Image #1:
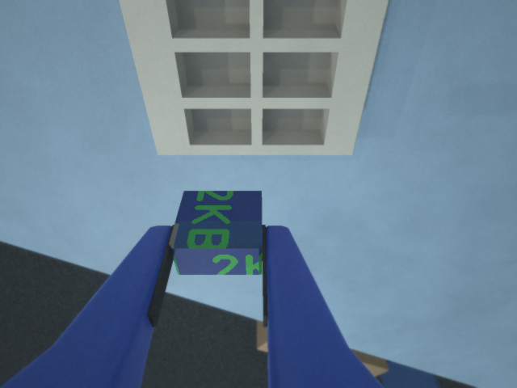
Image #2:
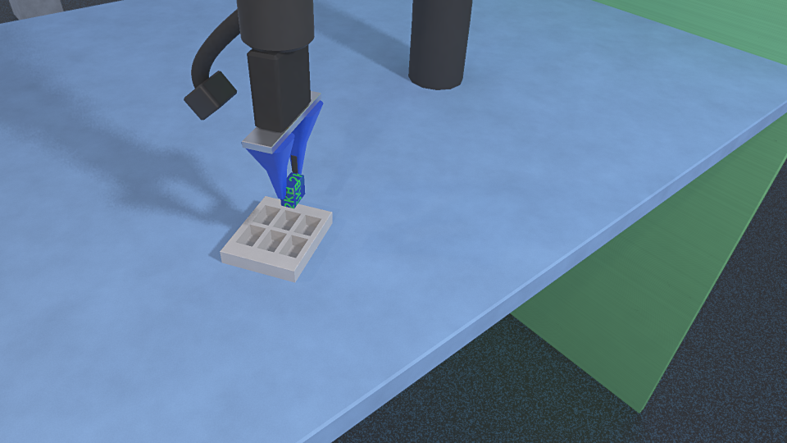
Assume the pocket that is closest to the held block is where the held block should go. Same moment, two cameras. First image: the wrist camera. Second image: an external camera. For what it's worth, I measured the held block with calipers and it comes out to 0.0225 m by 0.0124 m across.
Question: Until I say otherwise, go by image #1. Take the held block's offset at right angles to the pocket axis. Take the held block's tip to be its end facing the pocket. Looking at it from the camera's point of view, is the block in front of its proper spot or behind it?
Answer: front
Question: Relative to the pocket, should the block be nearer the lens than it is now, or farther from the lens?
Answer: Farther
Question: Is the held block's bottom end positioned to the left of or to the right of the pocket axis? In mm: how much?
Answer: Right, 6.1 mm
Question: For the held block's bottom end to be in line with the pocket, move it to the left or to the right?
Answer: Left
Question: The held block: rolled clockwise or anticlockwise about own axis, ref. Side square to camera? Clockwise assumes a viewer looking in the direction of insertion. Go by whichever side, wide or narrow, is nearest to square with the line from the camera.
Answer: Anticlockwise
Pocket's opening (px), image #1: [219, 127]
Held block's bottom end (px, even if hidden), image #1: [224, 204]
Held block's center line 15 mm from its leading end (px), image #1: [220, 242]
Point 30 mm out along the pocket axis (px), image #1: [211, 169]
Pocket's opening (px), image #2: [293, 246]
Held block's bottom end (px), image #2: [293, 200]
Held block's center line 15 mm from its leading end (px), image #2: [292, 186]
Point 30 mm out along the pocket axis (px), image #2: [291, 220]
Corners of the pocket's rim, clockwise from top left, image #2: [291, 234], [308, 239], [296, 258], [278, 253]
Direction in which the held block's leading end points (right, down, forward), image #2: [-0.04, 0.77, 0.63]
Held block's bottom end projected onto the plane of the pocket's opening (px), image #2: [296, 241]
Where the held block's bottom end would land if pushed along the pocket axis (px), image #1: [234, 127]
